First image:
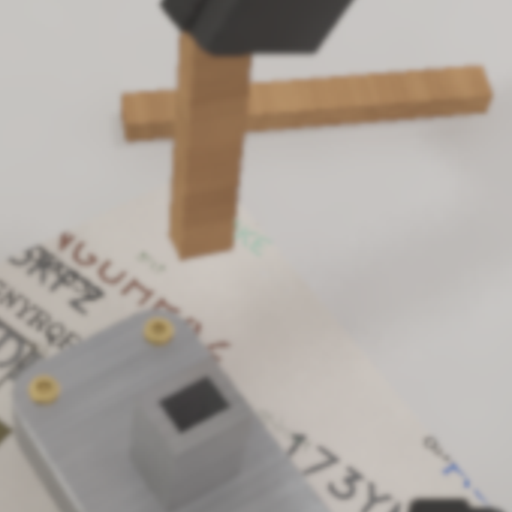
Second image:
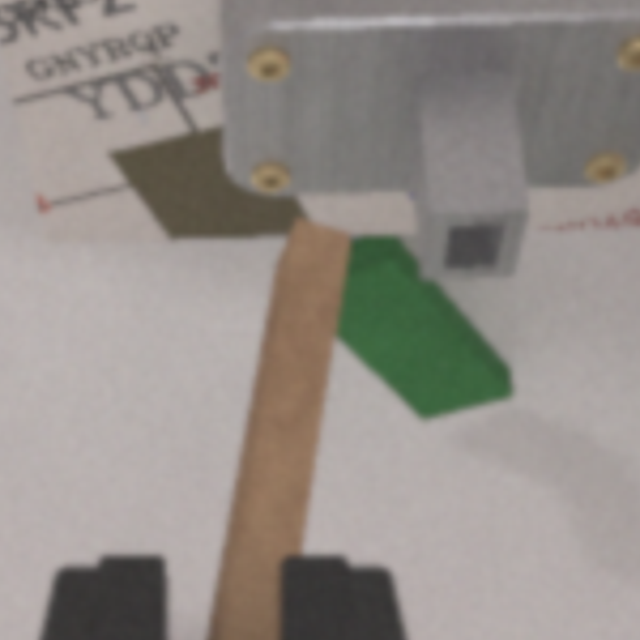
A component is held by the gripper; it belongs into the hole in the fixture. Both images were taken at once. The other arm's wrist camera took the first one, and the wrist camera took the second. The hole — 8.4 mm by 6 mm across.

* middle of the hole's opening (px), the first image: (194, 404)
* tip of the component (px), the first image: (200, 245)
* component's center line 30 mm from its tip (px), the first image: (213, 74)
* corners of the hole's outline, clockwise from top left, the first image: (156, 401), (207, 374), (231, 407), (180, 434)
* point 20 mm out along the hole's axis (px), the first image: (206, 327)
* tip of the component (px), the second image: (313, 246)
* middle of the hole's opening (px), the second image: (473, 246)
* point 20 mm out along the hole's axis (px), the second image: (492, 410)
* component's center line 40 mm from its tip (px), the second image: (250, 614)
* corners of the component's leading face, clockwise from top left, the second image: (297, 214), (351, 230), (328, 276), (276, 261)
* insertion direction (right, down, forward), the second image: [-0.01, -0.85, 0.52]
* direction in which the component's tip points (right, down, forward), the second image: [0.16, -0.80, 0.58]
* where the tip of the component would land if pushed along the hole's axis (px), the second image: (310, 185)
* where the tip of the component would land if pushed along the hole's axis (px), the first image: (196, 274)
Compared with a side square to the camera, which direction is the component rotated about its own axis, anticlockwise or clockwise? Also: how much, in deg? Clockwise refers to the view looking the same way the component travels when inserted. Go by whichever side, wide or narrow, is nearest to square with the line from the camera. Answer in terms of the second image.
clockwise, 10°
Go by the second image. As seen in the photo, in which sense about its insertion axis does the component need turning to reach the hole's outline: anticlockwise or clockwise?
anticlockwise
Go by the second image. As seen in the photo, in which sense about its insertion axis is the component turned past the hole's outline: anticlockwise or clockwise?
clockwise
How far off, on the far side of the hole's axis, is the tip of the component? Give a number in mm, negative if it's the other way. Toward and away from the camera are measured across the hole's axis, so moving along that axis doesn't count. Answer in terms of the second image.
-14.1
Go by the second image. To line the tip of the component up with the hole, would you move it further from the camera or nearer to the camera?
further
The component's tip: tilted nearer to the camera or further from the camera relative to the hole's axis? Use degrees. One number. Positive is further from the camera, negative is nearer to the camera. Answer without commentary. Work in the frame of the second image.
6
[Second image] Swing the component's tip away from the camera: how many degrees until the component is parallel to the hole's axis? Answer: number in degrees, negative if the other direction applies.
-6
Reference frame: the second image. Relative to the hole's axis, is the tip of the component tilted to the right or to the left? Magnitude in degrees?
right, 9°
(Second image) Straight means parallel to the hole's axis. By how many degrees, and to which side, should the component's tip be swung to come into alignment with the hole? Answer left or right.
9 degrees, left
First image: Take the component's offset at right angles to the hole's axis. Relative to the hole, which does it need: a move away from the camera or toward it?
toward
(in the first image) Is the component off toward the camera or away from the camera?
away from the camera
